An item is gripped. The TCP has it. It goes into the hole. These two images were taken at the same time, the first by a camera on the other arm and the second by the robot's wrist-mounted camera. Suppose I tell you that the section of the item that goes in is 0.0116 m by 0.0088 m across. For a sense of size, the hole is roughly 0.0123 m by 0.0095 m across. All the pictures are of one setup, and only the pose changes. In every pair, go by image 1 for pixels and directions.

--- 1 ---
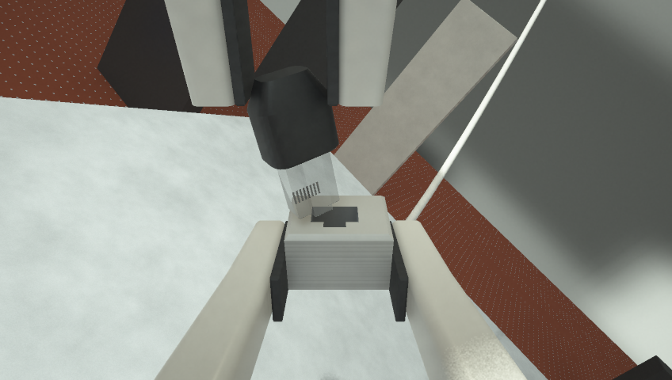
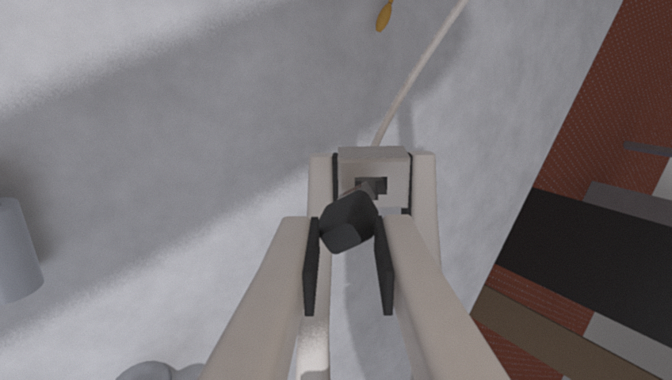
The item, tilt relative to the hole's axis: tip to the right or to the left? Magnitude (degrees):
10° right
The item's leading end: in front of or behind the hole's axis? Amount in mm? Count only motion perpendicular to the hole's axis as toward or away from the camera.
1.7 mm in front
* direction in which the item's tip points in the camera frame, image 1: [0.18, 0.85, 0.49]

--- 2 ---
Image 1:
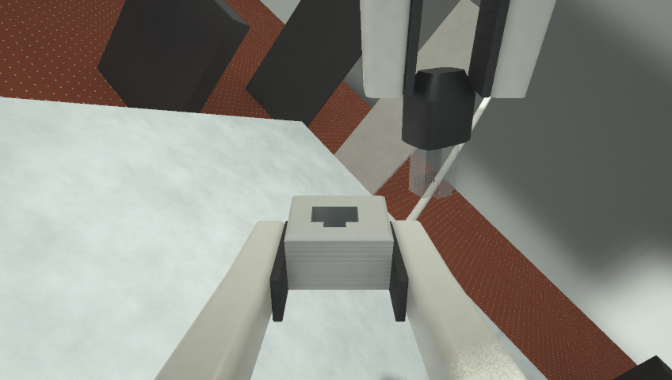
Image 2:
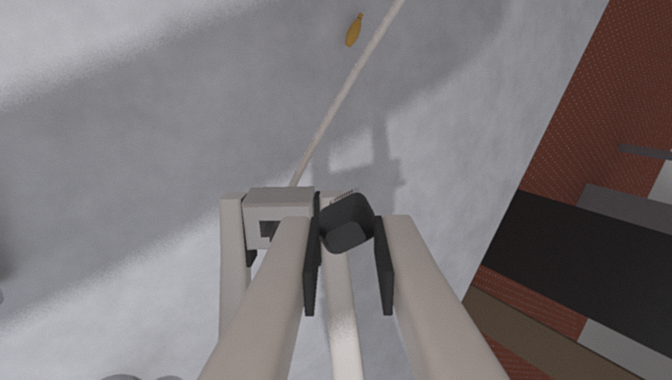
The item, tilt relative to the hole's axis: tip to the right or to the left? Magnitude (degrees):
3° right
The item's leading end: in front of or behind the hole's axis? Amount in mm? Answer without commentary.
15.6 mm behind
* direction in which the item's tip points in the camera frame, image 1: [0.04, 0.90, 0.42]

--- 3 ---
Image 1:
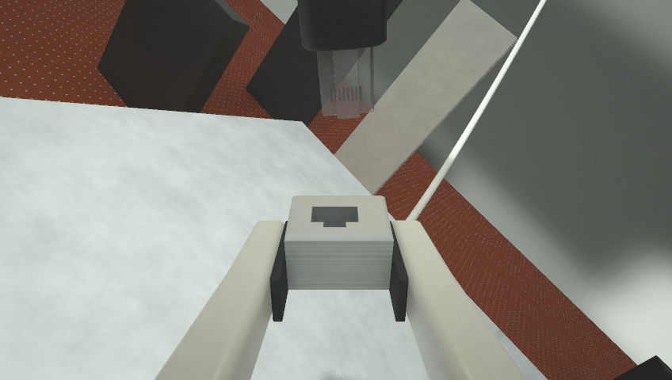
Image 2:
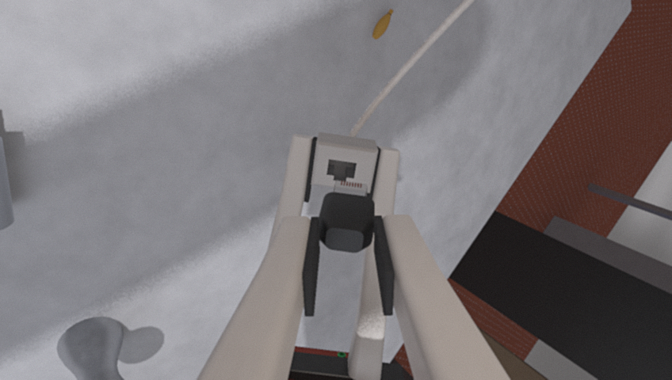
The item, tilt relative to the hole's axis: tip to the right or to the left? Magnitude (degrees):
4° right
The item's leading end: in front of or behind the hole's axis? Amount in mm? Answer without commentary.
2.2 mm behind
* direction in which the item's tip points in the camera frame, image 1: [0.07, 0.82, 0.57]

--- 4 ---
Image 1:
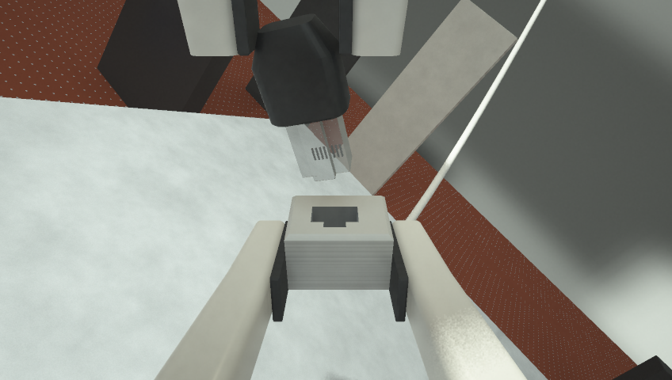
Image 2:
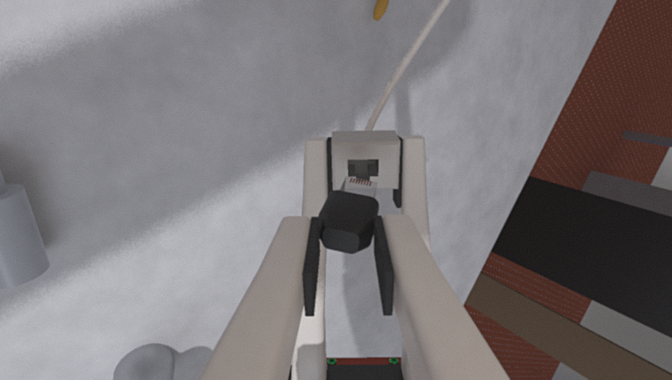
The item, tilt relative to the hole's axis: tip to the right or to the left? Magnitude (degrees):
13° right
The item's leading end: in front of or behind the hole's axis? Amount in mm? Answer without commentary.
1.7 mm in front
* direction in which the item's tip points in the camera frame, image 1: [0.22, 0.79, 0.57]

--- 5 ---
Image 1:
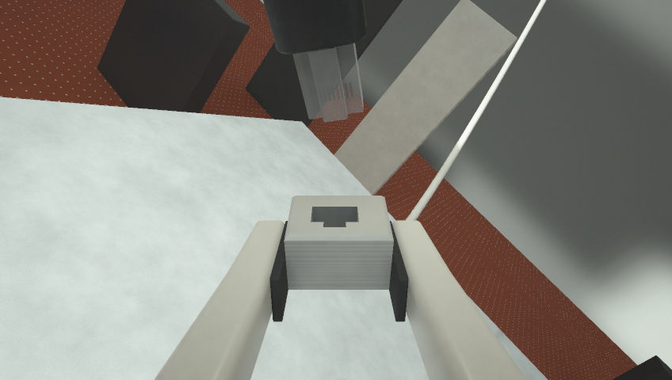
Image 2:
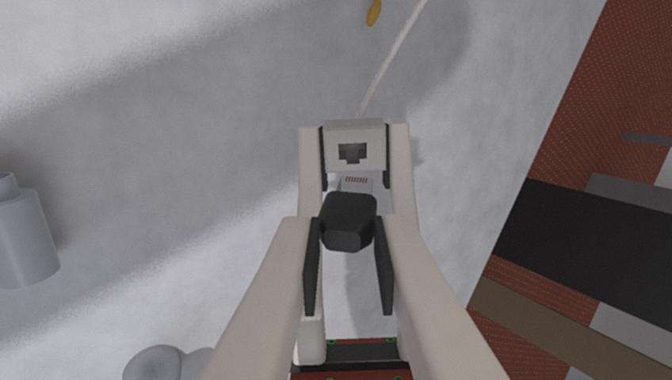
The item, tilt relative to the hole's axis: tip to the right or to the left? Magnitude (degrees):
10° right
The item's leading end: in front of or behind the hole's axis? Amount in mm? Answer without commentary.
3.7 mm in front
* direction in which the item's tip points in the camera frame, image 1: [0.18, 0.77, 0.62]
